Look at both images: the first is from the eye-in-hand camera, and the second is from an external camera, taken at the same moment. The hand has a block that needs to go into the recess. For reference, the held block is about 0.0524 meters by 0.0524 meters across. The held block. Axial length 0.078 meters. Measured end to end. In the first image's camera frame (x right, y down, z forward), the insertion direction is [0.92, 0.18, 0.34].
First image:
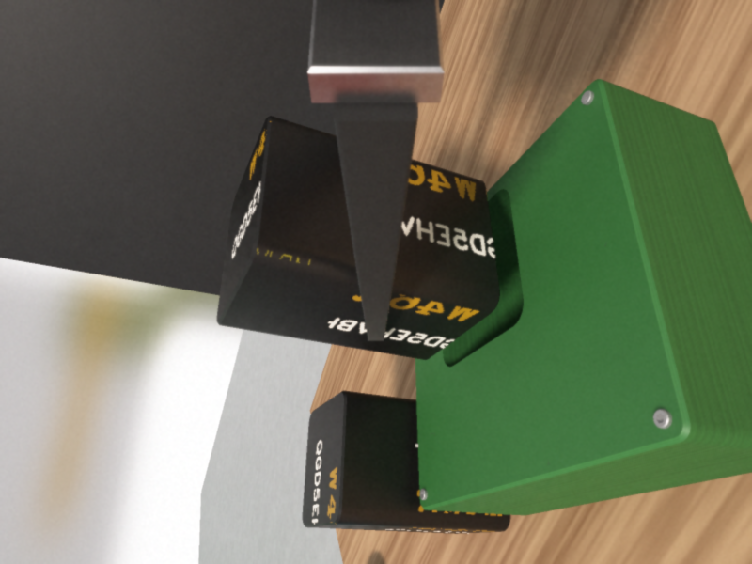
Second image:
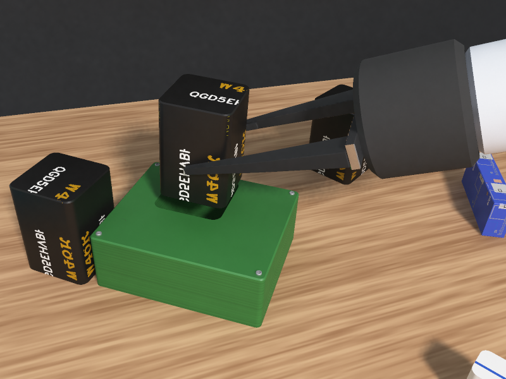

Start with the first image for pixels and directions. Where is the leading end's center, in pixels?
[453, 273]
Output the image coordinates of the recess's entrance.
[474, 280]
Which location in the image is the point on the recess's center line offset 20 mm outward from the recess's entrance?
[427, 270]
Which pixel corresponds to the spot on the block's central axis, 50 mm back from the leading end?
[323, 242]
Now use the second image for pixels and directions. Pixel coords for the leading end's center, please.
[202, 184]
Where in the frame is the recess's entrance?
[197, 194]
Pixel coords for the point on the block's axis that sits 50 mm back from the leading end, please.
[204, 127]
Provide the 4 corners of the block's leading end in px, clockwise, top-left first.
[183, 161], [242, 174], [223, 209], [159, 194]
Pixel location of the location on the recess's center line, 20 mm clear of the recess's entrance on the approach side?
[197, 173]
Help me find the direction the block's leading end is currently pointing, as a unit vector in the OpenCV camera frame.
[-0.08, 0.81, 0.58]
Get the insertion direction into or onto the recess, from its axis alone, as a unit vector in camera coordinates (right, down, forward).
[-0.05, 0.82, 0.57]
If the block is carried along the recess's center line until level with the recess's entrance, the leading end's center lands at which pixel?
[202, 196]
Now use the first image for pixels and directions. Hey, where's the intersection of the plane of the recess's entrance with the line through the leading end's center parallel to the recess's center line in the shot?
[480, 278]
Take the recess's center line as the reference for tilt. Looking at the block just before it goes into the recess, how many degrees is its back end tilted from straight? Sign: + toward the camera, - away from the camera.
+2°
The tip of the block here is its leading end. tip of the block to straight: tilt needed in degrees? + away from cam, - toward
-2°
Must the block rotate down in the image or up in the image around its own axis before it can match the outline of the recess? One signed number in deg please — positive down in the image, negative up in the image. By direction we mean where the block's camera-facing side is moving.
2
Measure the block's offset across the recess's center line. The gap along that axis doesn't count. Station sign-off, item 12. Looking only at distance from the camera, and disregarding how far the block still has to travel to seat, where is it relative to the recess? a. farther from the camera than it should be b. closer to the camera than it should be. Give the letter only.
b
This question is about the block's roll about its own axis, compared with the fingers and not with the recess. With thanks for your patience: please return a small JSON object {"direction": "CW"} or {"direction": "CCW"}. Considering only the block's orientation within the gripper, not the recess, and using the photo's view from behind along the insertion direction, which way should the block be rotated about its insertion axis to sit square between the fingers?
{"direction": "CW"}
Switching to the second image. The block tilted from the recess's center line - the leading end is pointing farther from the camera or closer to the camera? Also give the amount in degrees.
farther, 1°
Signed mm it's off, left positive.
-3.5 mm
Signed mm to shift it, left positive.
3.5 mm
